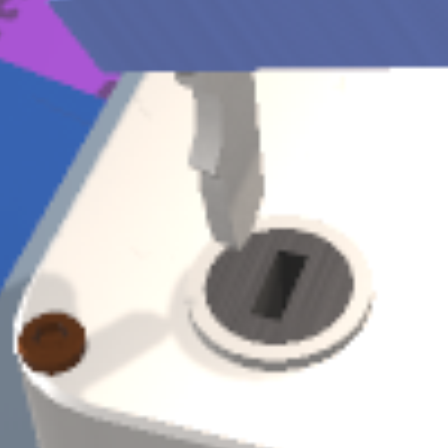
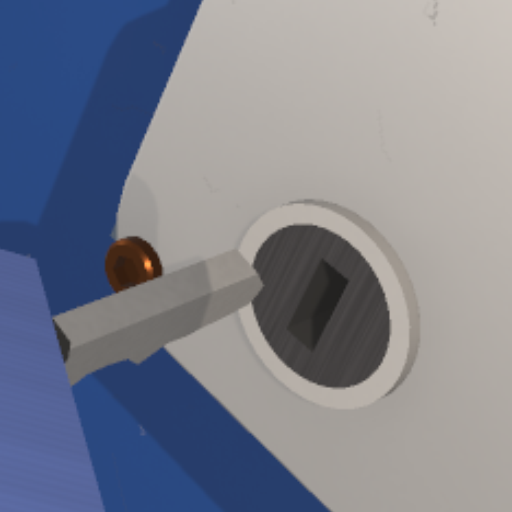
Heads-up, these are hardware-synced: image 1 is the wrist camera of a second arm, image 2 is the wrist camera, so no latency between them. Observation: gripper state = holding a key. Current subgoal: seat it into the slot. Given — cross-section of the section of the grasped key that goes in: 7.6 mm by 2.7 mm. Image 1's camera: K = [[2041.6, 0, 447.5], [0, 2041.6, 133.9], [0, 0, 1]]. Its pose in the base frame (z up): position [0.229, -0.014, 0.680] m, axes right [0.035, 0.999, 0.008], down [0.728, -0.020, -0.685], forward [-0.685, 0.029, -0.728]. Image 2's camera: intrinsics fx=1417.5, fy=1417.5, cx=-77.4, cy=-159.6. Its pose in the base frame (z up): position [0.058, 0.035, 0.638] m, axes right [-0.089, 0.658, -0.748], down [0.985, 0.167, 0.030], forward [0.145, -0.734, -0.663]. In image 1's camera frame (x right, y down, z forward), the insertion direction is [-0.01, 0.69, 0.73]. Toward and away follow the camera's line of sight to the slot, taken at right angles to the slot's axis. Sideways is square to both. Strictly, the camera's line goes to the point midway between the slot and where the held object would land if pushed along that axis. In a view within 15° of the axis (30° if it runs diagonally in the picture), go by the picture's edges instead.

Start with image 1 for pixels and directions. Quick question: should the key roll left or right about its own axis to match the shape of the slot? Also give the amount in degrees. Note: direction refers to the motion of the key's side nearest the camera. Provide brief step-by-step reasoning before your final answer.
Across its tip, its midline runs from [220, 231] to [245, 241]
Matched to the slot, that would run from [219, 233] to [246, 240]
So it's rolled about 10° left
Answer: 10° right
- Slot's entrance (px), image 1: [279, 285]
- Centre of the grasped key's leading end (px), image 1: [232, 236]
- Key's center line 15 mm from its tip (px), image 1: [220, 122]
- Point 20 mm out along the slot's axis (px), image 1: [266, 135]
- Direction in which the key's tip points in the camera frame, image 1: [-0.01, 0.68, 0.73]
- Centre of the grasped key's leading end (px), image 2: [246, 282]
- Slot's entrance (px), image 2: [317, 305]
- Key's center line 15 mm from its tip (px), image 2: [129, 329]
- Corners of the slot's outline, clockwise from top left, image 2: [321, 257], [349, 280], [312, 352], [286, 328]
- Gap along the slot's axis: 5.0 mm
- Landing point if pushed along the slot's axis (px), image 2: [280, 268]
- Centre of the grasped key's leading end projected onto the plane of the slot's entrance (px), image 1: [236, 272]

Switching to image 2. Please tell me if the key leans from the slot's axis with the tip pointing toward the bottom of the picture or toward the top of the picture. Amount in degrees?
0°
